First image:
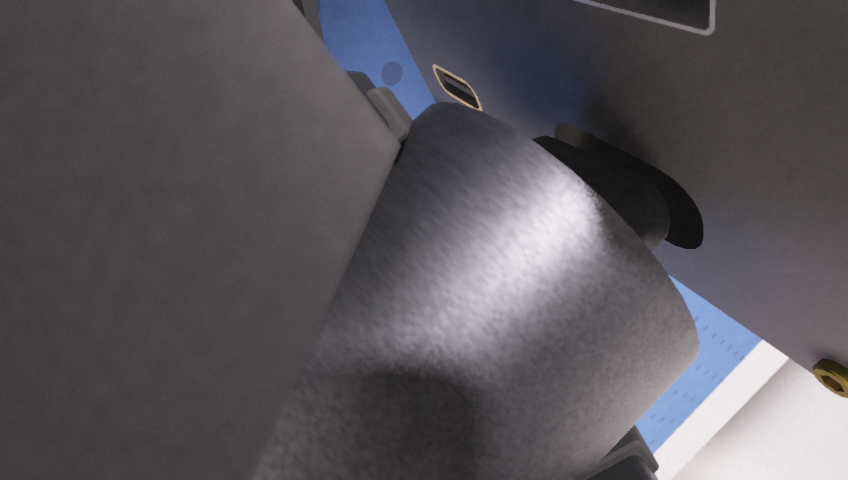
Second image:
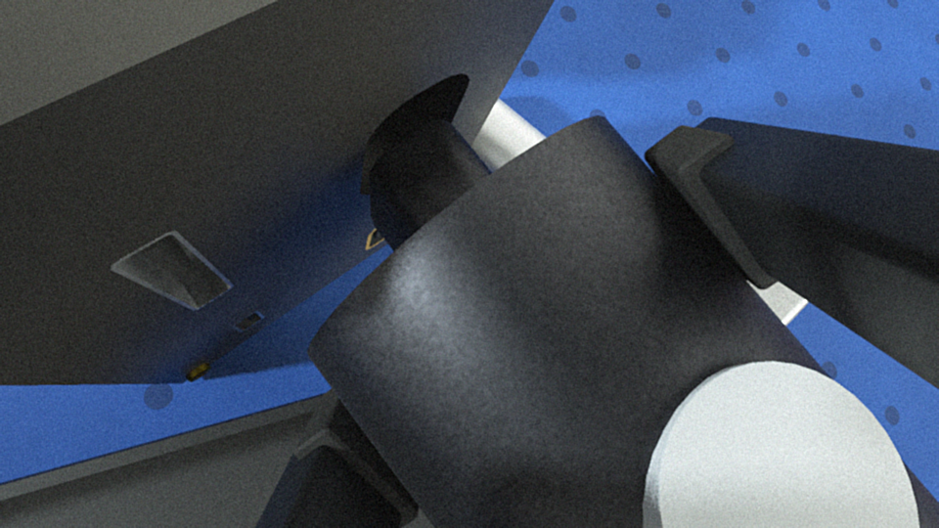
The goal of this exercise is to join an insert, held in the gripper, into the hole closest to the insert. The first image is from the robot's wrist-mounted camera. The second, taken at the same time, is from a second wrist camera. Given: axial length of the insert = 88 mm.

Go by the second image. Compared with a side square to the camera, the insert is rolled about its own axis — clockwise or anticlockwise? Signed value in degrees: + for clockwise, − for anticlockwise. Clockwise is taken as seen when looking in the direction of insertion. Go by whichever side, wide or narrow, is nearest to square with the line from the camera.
17
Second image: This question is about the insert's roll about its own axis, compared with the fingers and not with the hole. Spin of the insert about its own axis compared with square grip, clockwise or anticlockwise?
Clockwise
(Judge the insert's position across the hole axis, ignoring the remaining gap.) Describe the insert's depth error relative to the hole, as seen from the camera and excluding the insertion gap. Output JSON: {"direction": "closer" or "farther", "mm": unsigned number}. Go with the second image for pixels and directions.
{"direction": "closer", "mm": 0.7}
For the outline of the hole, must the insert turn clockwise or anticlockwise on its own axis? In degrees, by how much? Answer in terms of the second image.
Clockwise, 2°
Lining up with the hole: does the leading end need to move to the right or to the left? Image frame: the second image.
Right
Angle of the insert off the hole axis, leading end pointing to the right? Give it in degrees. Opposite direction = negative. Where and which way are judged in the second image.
-2
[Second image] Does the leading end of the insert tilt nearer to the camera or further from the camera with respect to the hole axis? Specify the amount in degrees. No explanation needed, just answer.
Further, 5°
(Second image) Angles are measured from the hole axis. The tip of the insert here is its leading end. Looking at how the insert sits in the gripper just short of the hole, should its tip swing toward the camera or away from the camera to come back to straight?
Its tip should swing 5° toward the camera.
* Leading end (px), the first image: (597, 181)
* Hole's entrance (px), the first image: (620, 183)
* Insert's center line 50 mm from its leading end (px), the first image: (380, 389)
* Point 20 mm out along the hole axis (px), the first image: (534, 255)
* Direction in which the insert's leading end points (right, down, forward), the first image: [0.73, -0.67, 0.12]
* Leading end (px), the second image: (406, 175)
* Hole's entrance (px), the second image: (410, 142)
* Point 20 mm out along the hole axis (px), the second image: (485, 240)
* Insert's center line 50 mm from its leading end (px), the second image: (609, 429)
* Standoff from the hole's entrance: 4.0 mm
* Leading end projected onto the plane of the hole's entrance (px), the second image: (391, 155)
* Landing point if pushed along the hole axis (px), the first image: (614, 167)
